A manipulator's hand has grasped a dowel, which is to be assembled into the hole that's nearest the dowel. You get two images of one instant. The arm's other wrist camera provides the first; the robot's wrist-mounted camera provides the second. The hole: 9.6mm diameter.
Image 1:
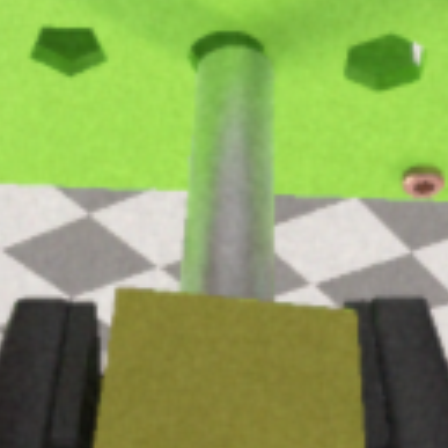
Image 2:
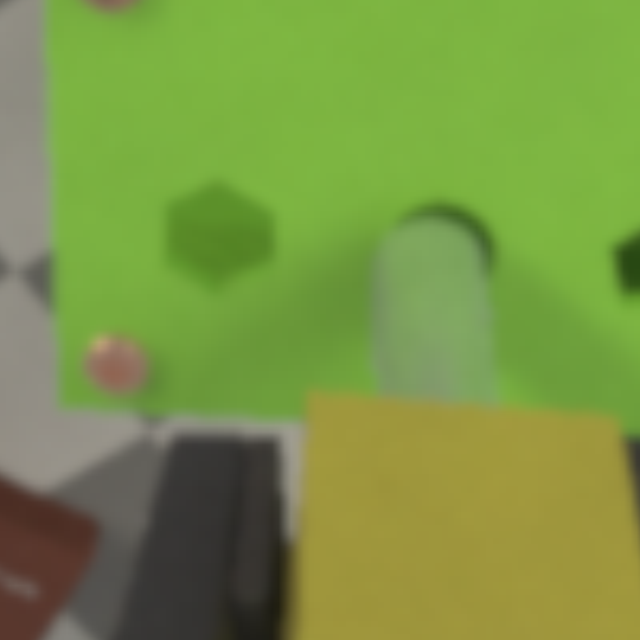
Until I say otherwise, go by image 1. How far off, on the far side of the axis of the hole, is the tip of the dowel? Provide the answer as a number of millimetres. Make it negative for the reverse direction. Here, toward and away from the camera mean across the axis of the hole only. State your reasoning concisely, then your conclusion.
Image 1: tip at (236,74), hole at (227,57)
Image 2: tip at (428,267), hole at (440,253)
Let g be the gap along the axis, d the offset away from image 1's camera, and s the offset to the right in image 1
s ≈ 1.0 mm
In image 1 it looks 2.0 mm out along the axis: 0.75 g + 0.66 d = 2.0
In image 2 it looks 1.2 mm out along the axis: 0.44 g - 0.9 d = 1.2
Solving: g = 2.7 mm, d = 0.0 mm
Answer: 0.0

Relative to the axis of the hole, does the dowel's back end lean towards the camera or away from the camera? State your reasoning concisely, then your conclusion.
If it were straight, the dowel would be seen about 50° from end-on
It's seen about 46° from end-on
Its back end leans 50 - 46 = 4° towards the camera, so its tip points away from the camera
Answer: towards

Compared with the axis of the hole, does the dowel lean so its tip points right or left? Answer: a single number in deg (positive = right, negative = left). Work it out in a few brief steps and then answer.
Tip at (236,74)
30 mm back along its center line: (226,296)
If it were straight, that would be at (237,305)
The difference has a component of 11.7 px left
At about 10.09 px/mm, that's 11.7 / 10.09 = 1.2 mm
Its back end leans asin(1.2 / 30) = 2° that way, so its tip points right
Answer: 2
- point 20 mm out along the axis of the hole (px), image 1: (227,196)
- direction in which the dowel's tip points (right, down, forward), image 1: [0.04, -0.63, 0.77]
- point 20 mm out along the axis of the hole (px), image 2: (440,366)
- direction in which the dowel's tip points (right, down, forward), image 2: [-0.04, -0.57, 0.82]
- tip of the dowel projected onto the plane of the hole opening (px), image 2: (429,253)
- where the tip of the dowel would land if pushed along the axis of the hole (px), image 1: (235,57)

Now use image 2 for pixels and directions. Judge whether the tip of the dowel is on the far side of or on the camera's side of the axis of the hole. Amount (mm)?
0.0 mm

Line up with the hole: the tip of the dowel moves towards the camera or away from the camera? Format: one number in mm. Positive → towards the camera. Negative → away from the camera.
0.0
